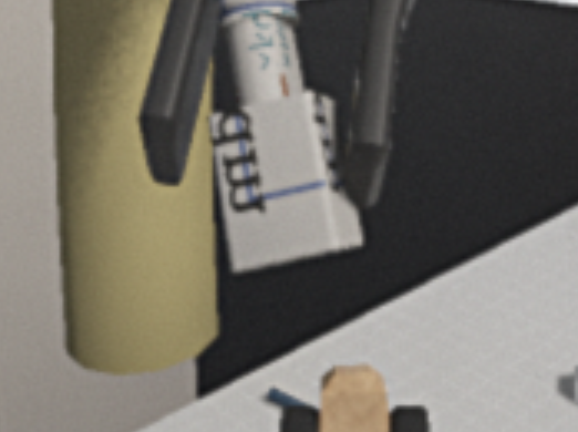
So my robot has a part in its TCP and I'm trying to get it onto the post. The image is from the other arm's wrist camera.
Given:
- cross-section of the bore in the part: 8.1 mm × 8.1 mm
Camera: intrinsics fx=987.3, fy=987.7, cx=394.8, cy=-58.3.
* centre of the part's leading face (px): (300, 258)
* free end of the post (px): (352, 369)
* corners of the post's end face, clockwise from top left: (334, 365), (369, 364), (371, 372), (335, 374)
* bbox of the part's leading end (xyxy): [229, 244, 364, 274]
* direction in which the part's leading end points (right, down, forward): [0.21, 0.94, -0.29]
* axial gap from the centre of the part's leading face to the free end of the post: 12.7 mm
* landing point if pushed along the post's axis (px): (300, 377)

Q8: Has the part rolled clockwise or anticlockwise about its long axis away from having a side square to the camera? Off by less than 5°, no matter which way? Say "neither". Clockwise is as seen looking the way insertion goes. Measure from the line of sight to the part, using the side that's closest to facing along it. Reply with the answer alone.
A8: clockwise

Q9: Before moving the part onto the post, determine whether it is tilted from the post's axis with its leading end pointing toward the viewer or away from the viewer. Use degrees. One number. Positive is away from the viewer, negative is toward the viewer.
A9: -7

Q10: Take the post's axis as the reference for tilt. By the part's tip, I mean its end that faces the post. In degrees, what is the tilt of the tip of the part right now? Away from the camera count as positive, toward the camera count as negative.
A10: -7°

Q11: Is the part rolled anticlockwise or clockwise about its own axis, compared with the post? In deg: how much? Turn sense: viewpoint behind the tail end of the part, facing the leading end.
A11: clockwise, 15°

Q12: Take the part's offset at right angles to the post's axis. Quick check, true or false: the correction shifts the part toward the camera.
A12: False

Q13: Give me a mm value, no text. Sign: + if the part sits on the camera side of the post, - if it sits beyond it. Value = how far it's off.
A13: 2.8

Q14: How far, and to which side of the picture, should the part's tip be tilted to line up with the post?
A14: 10° to the left

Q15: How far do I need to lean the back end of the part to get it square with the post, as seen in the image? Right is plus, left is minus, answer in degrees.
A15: 10°

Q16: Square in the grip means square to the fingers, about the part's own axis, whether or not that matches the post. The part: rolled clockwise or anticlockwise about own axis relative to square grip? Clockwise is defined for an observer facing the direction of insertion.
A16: clockwise
